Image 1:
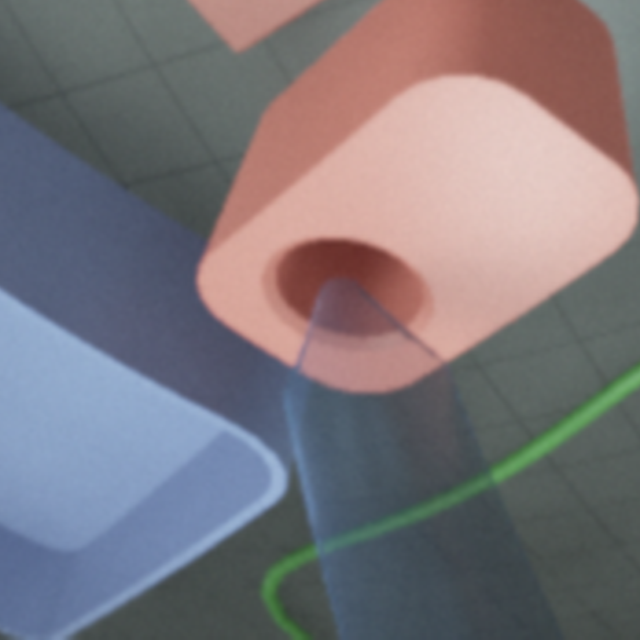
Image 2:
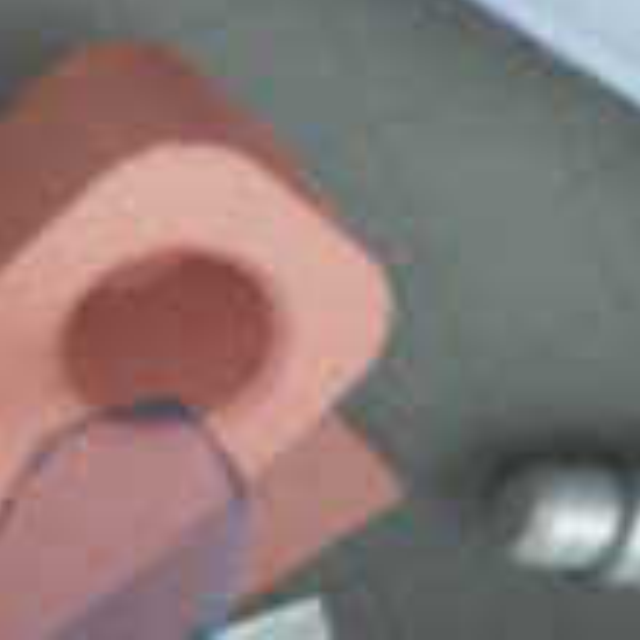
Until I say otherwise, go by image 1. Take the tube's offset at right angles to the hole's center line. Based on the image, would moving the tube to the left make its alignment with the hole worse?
Yes

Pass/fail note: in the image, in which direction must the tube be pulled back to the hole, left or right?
Right

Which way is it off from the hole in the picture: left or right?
Left

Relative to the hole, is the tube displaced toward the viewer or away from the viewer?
Toward the viewer

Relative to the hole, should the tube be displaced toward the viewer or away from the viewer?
Away from the viewer

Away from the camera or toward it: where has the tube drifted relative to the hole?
Toward it

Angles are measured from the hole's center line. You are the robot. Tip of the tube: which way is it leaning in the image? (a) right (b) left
b

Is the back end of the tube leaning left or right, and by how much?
Right, 19°
